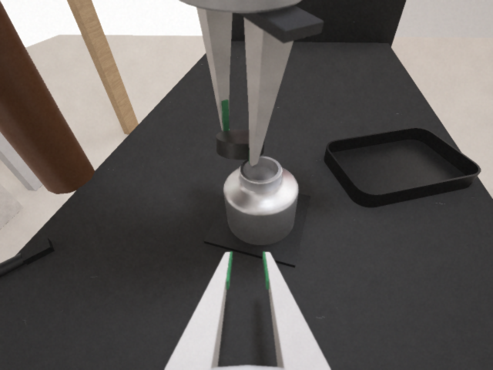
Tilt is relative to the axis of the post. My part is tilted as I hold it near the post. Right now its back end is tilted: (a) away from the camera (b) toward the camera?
a

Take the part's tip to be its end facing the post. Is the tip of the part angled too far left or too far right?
Too far left

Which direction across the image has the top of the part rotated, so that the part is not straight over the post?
Right

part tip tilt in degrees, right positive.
-4

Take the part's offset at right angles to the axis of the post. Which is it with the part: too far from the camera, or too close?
Too far from the camera, 16.7 mm.

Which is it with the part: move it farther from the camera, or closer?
Move it closer to the camera, 16.7 mm.

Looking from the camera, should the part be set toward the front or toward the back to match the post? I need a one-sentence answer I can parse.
It should be set toward the front.

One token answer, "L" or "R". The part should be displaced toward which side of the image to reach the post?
R
